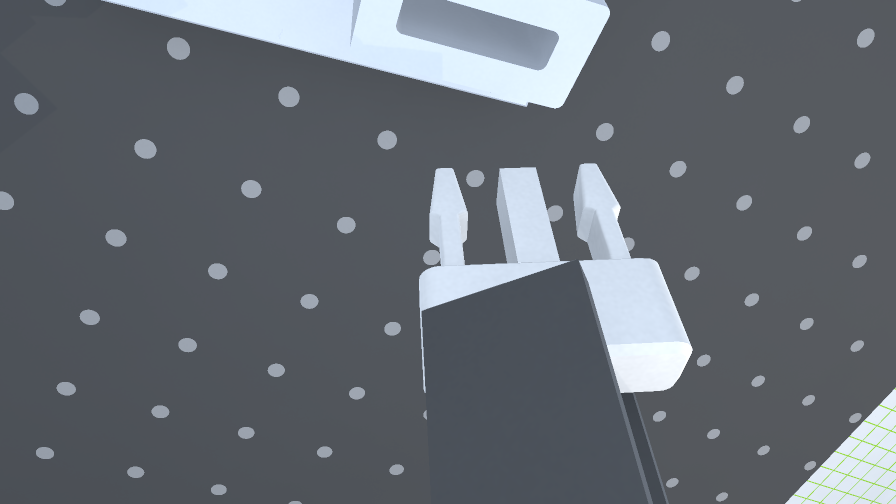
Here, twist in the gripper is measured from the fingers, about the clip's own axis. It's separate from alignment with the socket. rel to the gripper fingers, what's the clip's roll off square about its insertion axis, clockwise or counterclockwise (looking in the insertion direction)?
clockwise
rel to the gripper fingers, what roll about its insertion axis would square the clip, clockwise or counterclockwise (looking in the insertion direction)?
counterclockwise
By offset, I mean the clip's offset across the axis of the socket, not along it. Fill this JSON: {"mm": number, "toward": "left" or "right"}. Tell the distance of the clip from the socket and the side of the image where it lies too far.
{"mm": 0.7, "toward": "right"}
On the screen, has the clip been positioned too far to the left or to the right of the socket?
It has been positioned too far to the right.
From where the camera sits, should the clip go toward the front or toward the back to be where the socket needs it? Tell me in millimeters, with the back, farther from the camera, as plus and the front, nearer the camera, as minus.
-11.1 mm
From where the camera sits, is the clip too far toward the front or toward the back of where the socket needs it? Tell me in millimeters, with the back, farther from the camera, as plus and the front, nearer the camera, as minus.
+11.1 mm
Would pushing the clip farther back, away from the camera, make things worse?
Yes
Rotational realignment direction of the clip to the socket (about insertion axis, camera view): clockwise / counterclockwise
clockwise
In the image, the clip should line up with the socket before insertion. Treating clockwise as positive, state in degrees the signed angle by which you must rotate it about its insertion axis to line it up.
+17°
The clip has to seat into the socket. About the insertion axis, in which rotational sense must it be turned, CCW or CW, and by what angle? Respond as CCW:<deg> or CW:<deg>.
CW:17
